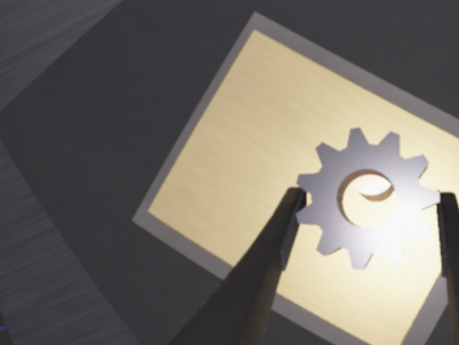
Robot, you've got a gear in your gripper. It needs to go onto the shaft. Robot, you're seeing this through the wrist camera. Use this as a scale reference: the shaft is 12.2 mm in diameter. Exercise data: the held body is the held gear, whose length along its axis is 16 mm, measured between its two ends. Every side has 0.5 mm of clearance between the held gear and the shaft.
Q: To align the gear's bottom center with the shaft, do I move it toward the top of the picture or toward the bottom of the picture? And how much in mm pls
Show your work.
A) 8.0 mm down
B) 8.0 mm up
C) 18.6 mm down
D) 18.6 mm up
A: Bottom at (370, 201), shaft at (370, 170)
Gap along the axis ≈ 3.4 mm
Pushed straight on, it lands at (370, 202)
Its miss has a component of 32.1 px toward the bottom of the picture
Scale that way ≈ 3.99 px/mm
Offset = 32.1 / 3.99 = 8.0 mm
So: B
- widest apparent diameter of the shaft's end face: 49 px
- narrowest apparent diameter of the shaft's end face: 48 px
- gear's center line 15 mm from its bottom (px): (366, 198)
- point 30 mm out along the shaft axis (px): (364, 156)
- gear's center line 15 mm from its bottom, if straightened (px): (367, 198)
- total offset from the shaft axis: 8.0 mm
